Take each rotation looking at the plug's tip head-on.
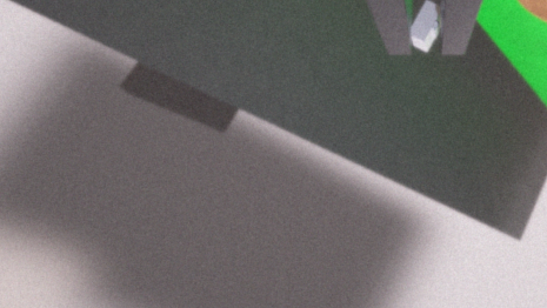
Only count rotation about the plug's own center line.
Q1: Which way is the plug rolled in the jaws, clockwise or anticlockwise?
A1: Anticlockwise
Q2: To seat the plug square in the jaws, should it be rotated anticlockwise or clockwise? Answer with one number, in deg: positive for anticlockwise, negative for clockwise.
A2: -28
